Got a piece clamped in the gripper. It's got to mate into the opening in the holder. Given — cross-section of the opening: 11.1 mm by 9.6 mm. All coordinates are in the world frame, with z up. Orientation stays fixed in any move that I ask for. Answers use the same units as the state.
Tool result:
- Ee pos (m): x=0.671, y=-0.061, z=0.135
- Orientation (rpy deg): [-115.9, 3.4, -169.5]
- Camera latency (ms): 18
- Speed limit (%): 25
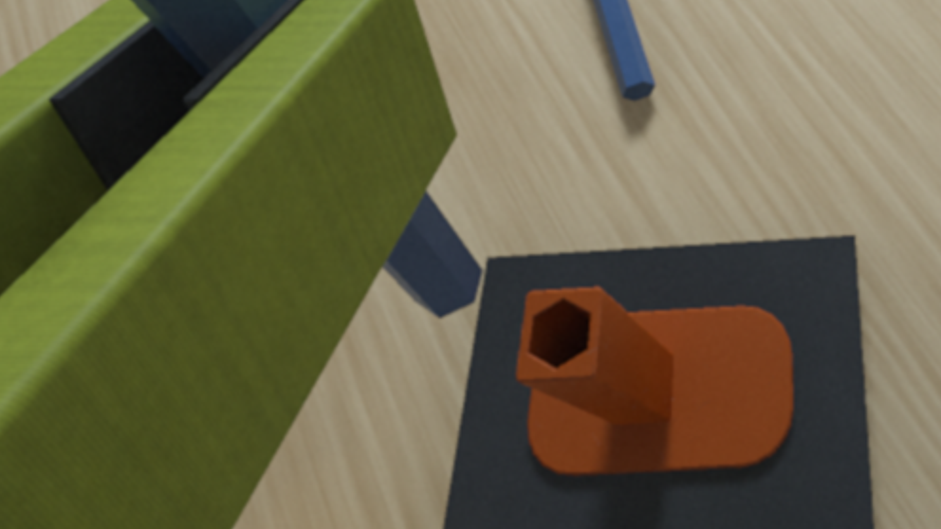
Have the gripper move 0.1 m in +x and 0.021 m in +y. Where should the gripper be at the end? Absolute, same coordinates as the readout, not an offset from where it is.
x=0.771, y=-0.040, z=0.135
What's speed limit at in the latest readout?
25%
